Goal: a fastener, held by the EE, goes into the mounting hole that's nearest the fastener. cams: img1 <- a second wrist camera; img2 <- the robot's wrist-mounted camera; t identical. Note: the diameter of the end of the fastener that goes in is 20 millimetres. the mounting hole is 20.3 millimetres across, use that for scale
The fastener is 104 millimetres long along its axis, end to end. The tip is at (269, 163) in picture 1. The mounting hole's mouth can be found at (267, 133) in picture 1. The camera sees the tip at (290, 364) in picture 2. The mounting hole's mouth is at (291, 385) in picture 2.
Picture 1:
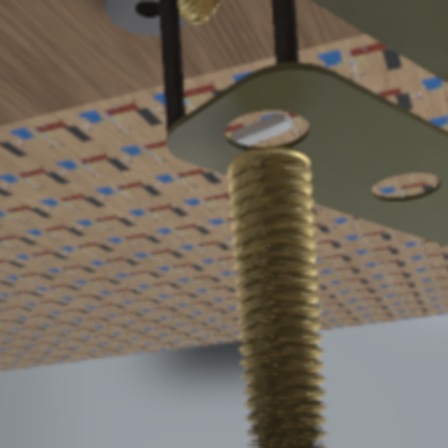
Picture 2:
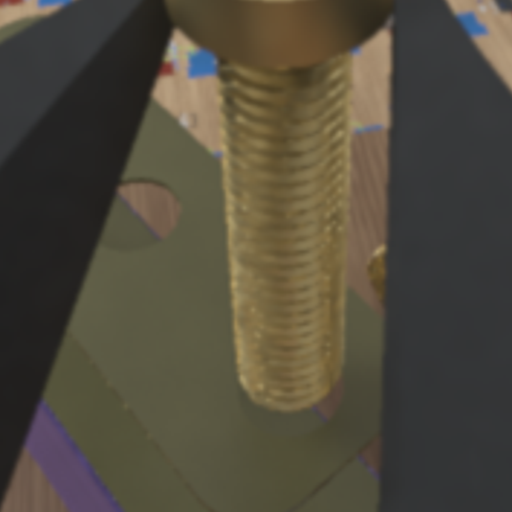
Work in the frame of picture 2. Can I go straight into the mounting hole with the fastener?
Yes. It's lined up and straight, so slide it straight in.
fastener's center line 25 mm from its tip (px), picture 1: (276, 269)
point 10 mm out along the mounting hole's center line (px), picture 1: (269, 174)
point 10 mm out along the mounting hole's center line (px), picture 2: (290, 356)
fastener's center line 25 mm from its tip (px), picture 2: (288, 284)
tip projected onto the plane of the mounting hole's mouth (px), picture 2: (290, 386)
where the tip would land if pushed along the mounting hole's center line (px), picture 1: (267, 132)
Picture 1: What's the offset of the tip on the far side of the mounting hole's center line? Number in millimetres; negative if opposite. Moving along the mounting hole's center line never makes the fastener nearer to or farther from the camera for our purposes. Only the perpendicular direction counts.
0.0
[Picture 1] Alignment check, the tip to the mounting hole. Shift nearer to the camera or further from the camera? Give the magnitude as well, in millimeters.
0.0 mm
